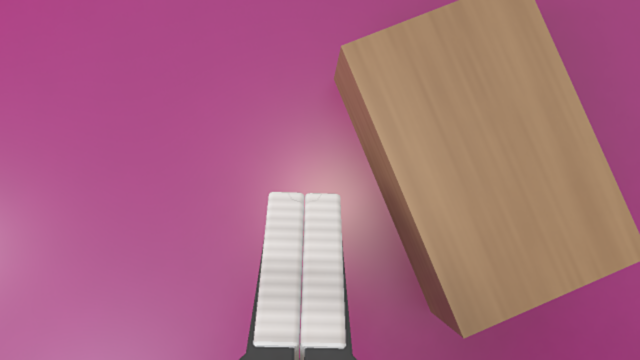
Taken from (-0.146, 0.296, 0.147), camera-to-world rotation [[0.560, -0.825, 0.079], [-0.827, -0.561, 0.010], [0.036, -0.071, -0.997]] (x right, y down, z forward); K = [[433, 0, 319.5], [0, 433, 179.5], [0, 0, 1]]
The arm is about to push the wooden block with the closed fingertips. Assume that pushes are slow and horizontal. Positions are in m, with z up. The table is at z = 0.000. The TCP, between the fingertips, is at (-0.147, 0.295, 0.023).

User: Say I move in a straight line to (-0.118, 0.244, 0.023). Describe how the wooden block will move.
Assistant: It slides, and turns counterclockwise by about 35° (seen from above).

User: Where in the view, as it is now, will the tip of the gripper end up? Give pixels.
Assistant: (508, 230)

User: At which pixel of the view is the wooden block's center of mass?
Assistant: (473, 157)

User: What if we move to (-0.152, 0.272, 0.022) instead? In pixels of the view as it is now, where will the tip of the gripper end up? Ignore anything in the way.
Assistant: (360, 275)

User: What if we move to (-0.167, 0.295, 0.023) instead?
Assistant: (263, 274)
